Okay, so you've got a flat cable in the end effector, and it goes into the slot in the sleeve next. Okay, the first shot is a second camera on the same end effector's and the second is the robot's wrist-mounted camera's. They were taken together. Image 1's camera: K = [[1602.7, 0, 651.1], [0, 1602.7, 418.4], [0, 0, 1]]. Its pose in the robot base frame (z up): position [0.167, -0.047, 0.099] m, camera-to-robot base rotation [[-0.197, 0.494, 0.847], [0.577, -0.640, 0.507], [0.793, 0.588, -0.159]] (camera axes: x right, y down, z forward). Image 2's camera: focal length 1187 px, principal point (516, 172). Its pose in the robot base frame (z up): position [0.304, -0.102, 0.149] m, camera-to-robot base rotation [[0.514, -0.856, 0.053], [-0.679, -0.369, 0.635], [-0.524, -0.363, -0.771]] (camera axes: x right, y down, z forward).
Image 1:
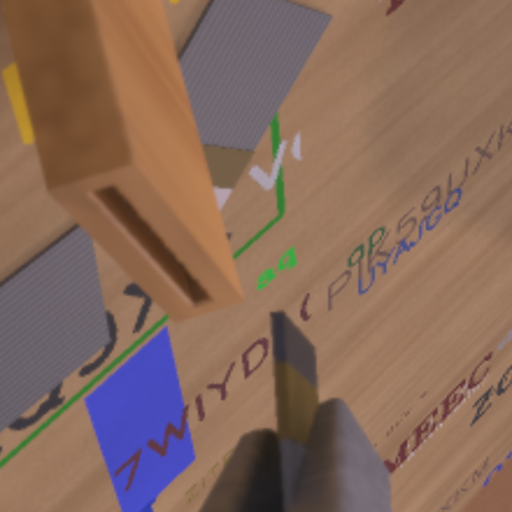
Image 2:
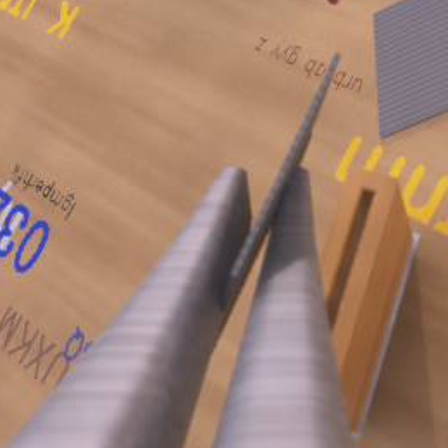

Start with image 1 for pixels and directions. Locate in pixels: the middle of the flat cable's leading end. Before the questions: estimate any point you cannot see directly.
(295, 331)
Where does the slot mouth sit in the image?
(157, 252)
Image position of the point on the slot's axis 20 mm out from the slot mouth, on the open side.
(213, 464)
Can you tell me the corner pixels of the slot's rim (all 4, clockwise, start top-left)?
(91, 193), (113, 186), (211, 300), (193, 306)
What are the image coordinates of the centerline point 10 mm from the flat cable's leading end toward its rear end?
(301, 447)
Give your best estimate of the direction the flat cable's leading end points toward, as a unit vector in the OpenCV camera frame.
[-0.07, -1.00, 0.05]
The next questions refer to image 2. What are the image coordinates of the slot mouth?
(338, 288)
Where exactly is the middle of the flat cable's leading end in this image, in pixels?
(254, 253)
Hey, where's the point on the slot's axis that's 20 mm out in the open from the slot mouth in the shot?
(318, 258)
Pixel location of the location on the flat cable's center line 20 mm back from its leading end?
(275, 196)
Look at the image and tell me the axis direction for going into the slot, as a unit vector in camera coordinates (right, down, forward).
[-0.03, 0.27, 0.96]
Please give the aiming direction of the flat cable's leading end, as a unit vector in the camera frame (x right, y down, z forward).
[-0.31, 0.38, 0.87]
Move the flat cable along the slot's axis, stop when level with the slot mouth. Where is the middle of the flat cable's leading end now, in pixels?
(269, 269)
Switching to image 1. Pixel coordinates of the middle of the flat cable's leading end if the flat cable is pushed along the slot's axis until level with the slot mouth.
(263, 220)
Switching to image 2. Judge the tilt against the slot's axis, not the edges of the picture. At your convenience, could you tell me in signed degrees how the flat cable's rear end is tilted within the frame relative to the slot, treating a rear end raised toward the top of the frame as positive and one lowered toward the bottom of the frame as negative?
+7.4°
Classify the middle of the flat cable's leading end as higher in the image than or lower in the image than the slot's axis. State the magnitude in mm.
2 mm higher
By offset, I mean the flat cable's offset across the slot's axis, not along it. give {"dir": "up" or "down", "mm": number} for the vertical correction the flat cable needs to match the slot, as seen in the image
{"dir": "down", "mm": 2}
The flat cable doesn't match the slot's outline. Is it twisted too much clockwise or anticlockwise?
clockwise
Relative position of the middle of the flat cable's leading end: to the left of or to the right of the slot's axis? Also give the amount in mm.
9 mm left
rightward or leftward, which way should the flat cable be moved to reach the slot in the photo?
rightward
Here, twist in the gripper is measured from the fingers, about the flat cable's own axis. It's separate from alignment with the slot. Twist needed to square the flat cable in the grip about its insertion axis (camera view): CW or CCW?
CCW
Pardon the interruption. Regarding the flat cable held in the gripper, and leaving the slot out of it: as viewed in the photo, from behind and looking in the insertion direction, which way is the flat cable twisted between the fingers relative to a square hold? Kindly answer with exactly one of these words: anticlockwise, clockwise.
clockwise
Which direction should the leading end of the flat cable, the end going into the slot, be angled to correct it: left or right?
right
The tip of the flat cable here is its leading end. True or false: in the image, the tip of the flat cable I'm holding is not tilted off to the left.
False
